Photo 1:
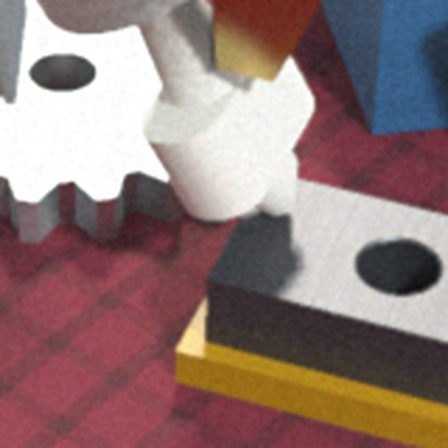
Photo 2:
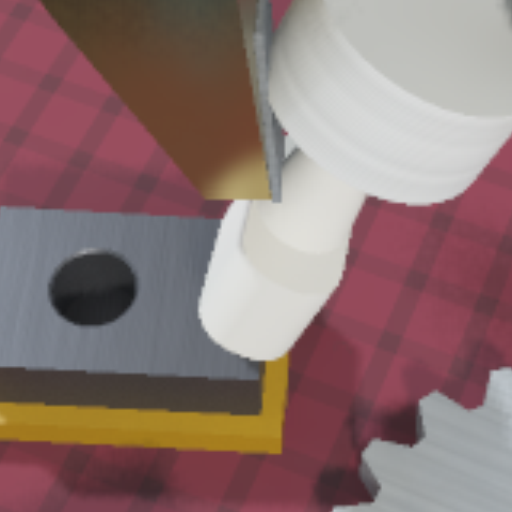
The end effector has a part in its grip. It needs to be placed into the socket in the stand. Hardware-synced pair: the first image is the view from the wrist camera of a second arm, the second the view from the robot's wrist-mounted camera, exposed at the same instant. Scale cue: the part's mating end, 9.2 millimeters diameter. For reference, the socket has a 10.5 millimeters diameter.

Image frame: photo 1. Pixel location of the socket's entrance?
[398, 266]
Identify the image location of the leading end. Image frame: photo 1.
[281, 204]
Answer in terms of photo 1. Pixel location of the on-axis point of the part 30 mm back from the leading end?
[181, 34]
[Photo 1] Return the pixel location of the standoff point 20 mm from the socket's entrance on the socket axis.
[410, 141]
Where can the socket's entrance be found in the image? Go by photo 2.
[93, 287]
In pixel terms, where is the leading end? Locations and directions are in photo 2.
[227, 323]
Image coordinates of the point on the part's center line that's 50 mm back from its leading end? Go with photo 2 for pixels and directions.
[413, 51]
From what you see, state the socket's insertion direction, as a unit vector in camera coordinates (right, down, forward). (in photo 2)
[-0.06, 0.50, 0.86]
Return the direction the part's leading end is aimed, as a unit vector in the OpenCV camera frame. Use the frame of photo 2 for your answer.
[-0.46, 0.57, 0.68]
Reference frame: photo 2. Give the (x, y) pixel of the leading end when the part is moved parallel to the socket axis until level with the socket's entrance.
[227, 327]
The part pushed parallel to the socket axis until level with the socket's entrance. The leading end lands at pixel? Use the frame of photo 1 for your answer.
[280, 210]
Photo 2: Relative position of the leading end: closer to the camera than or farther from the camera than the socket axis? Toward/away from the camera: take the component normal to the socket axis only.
closer
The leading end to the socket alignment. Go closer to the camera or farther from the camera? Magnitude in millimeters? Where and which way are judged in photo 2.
farther, 9.4 mm
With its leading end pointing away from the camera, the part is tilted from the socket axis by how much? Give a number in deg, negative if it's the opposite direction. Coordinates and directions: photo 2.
-3
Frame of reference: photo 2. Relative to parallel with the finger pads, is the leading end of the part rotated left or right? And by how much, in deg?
left, 27°
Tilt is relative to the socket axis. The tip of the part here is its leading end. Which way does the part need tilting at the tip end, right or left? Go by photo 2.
Right
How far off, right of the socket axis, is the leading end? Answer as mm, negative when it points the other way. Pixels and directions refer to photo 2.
15.2
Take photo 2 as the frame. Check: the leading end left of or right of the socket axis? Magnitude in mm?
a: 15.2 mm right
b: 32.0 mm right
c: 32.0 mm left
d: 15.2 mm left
a
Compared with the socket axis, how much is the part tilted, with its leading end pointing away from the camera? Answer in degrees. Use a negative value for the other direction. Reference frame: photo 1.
4
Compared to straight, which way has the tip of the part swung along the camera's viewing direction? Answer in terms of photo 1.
Away from the camera
